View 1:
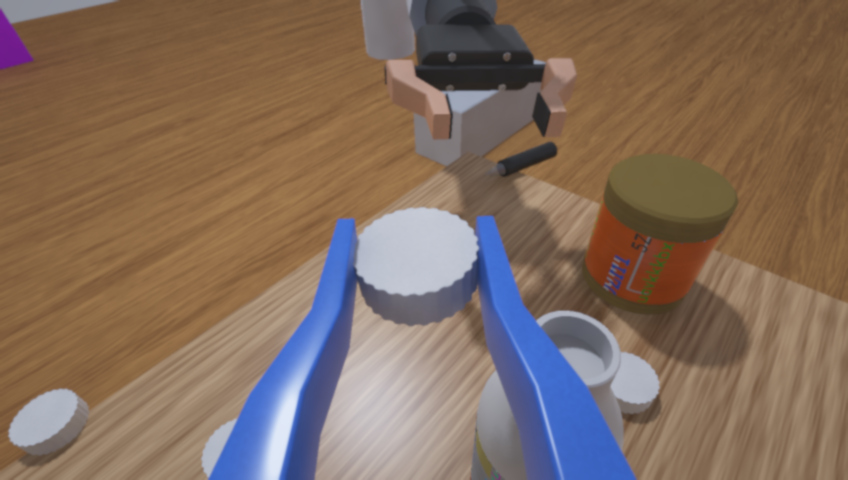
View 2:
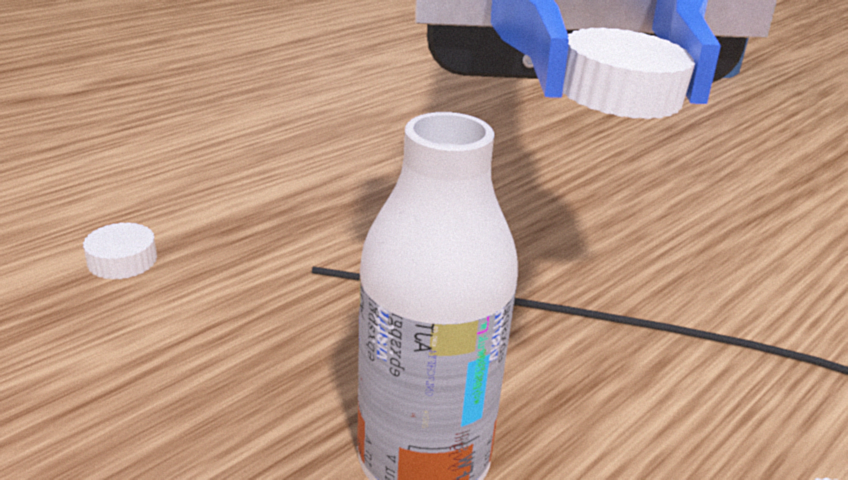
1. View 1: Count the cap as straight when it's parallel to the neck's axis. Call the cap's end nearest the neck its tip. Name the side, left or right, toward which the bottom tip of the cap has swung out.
right
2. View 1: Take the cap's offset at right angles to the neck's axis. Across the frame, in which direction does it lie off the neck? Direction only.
left
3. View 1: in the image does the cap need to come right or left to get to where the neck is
right
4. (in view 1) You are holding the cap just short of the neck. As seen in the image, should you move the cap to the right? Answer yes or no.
Yes
